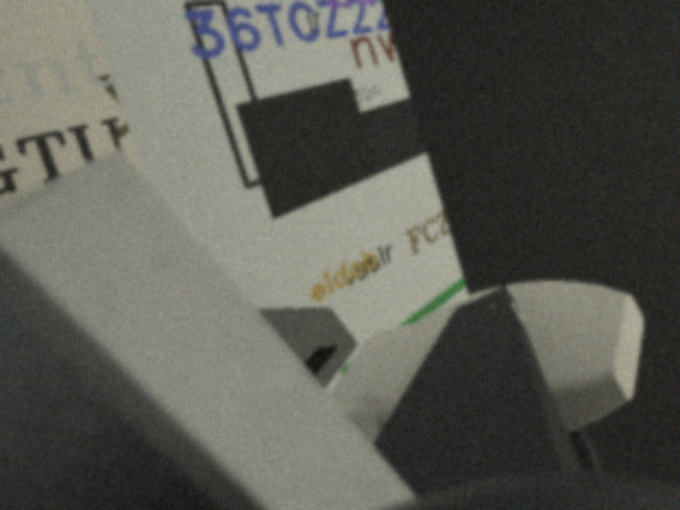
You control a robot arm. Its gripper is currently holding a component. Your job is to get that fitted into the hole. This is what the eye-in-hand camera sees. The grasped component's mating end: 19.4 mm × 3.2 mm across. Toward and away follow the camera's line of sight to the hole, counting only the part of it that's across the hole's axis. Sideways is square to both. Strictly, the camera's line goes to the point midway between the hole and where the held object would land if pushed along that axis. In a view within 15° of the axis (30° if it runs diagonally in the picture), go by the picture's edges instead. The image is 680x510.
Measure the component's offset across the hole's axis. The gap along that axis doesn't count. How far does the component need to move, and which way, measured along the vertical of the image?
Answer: 2 mm toward the bottom
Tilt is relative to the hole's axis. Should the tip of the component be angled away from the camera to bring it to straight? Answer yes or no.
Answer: yes
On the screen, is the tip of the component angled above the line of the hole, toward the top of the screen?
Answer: No
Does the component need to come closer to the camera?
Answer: No.
